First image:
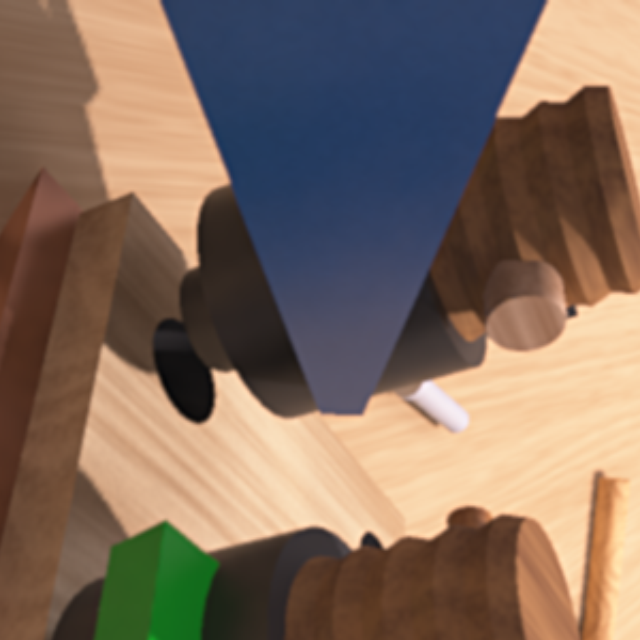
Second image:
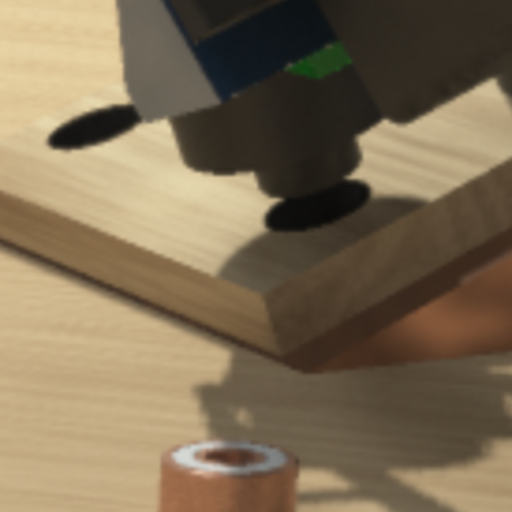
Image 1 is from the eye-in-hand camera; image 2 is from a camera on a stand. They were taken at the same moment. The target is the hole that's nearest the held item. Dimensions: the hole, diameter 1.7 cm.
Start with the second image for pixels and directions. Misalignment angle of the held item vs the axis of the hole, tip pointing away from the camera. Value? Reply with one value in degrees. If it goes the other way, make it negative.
-1
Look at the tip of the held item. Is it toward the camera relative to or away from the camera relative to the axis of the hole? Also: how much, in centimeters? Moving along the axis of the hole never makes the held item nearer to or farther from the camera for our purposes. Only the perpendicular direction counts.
Toward, 0.63 cm
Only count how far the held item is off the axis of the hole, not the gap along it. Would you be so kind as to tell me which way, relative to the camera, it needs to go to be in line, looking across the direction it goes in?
Away from the camera
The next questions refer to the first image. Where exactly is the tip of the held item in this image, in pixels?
[207, 322]
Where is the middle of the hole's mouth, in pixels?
[185, 371]
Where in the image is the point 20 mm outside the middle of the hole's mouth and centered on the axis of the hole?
[298, 335]
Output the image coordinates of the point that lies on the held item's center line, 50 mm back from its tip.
[530, 218]
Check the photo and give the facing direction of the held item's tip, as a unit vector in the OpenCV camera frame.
[-0.92, 0.21, 0.33]
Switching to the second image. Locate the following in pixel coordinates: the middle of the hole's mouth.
[317, 205]
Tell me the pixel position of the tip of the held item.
[311, 174]
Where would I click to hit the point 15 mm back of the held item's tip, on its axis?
[281, 84]
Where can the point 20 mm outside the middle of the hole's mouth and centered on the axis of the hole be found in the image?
[281, 87]
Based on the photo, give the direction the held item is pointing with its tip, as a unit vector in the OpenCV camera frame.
[0.24, 0.92, 0.31]
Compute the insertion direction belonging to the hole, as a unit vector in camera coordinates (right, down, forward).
[0.22, 0.92, 0.33]
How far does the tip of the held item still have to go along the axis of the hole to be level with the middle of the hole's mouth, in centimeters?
0.76 cm
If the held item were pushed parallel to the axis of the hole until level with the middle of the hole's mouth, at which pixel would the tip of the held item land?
[325, 219]
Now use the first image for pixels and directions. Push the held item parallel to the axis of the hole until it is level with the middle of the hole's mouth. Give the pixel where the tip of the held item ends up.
[165, 336]
